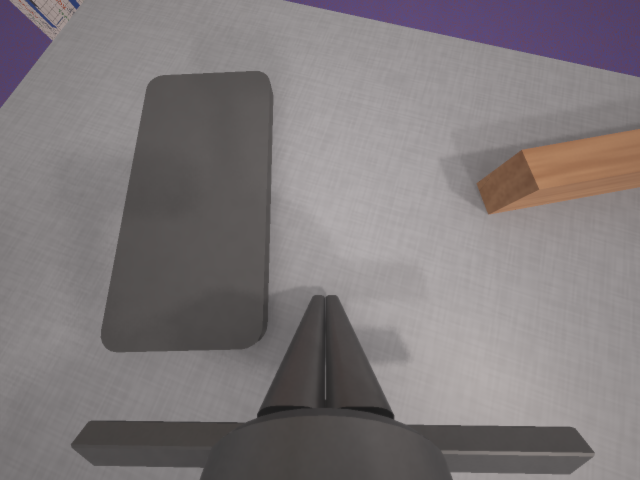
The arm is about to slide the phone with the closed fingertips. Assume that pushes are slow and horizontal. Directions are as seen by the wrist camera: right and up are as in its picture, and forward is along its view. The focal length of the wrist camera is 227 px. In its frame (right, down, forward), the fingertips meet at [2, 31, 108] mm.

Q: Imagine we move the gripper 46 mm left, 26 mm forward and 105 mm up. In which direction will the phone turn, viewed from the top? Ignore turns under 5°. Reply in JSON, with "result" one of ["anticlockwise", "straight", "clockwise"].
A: {"result": "anticlockwise"}
